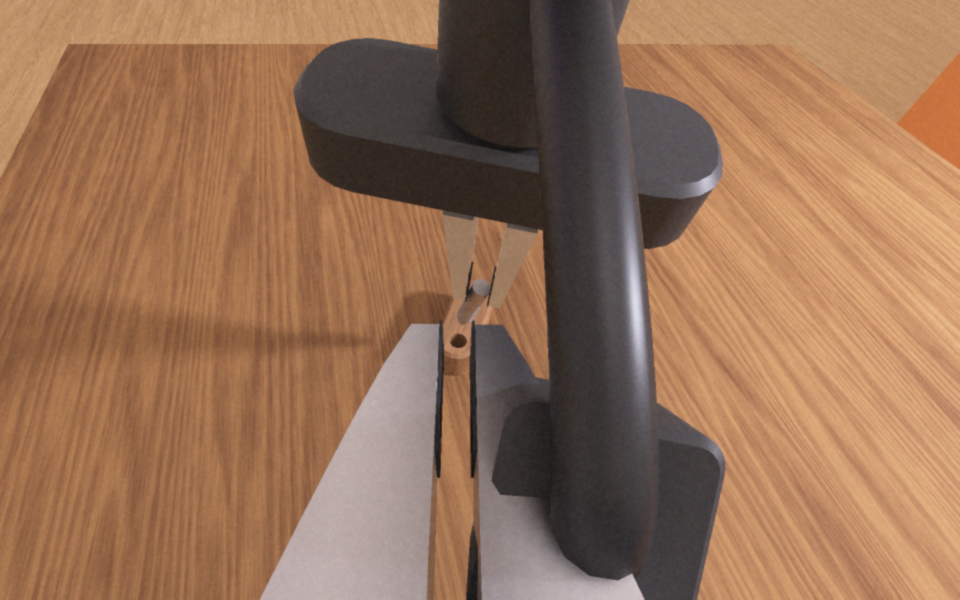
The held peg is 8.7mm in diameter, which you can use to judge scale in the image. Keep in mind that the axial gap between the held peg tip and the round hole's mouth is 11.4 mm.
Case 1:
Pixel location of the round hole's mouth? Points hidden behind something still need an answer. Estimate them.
(458, 340)

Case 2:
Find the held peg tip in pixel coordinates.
(462, 319)

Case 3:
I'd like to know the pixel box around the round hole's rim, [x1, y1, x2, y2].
[449, 333, 466, 348]

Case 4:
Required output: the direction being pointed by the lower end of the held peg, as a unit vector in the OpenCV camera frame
[-0.28, 0.46, 0.84]

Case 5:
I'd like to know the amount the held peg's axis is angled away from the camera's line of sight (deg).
30°

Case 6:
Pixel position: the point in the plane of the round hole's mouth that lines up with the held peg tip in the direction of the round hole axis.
(460, 332)

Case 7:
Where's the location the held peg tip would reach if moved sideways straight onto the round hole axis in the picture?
(460, 328)

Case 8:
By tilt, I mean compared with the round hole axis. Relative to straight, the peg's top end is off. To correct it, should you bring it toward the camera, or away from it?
away

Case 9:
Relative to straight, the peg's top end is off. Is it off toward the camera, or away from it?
toward

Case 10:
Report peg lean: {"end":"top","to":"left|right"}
{"end":"top","to":"right"}

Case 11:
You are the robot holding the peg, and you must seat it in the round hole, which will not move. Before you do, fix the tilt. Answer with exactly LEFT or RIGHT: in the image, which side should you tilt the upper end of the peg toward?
LEFT

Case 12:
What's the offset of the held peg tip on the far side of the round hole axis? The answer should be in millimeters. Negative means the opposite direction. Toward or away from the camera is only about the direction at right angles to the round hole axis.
6

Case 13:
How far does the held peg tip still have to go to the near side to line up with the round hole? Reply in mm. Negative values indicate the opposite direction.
6

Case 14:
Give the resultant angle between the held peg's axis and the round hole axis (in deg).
14°

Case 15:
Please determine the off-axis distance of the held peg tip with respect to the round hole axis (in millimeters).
6 mm
